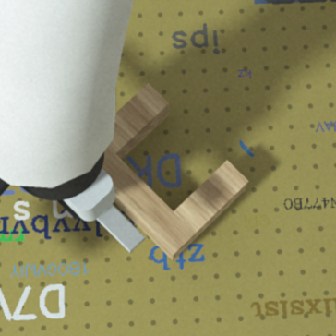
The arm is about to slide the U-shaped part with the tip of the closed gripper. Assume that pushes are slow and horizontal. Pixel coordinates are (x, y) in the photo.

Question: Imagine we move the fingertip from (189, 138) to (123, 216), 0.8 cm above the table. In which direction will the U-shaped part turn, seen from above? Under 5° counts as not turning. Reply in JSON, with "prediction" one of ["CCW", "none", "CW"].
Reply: {"prediction": "none"}
